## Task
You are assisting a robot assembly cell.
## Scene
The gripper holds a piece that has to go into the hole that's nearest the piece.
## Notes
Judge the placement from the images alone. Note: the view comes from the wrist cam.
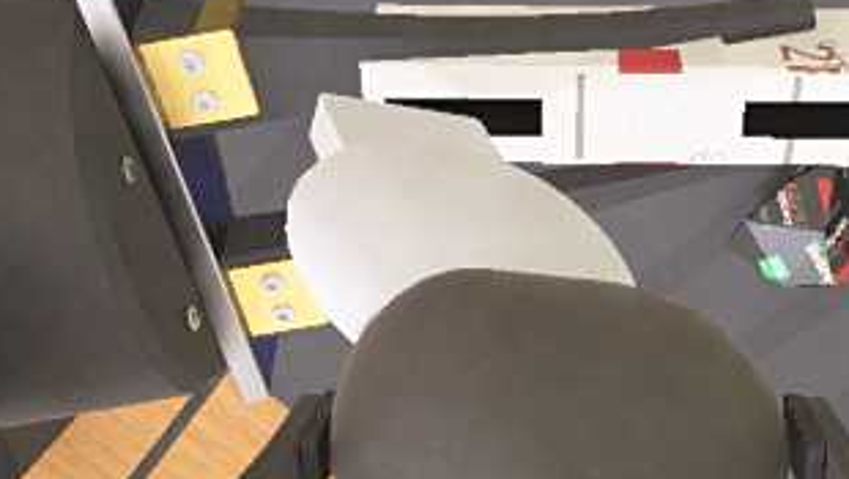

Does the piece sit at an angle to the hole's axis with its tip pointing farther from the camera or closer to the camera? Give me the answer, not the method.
Farther
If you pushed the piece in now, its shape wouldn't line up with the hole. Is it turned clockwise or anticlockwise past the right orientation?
It's turned clockwise past it.
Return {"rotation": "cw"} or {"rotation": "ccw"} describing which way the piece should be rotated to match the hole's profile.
{"rotation": "ccw"}
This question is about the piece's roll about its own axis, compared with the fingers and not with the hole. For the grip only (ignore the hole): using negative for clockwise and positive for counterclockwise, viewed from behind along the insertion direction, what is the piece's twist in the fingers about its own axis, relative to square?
-20°
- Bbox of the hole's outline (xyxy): [383, 97, 543, 136]
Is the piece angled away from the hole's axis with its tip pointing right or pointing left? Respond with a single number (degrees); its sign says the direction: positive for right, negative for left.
-20
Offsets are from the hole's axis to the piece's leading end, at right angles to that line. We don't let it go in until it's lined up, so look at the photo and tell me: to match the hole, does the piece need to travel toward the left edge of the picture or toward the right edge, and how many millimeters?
Toward the right edge, 12 mm
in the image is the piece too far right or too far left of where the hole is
too far left
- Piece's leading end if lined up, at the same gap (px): (459, 153)
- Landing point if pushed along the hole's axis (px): (402, 88)
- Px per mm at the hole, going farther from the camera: 4.7
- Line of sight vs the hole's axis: 29°
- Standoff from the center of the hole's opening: 14 mm
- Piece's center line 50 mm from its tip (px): (476, 279)
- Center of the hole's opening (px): (464, 117)
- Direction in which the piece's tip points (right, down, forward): [-0.35, -0.57, 0.75]
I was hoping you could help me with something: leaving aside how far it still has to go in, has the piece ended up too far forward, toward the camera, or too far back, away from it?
forward
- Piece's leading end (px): (394, 124)
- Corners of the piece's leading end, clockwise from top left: (322, 92), (473, 118), (461, 154), (312, 131)
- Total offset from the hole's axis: 13 mm
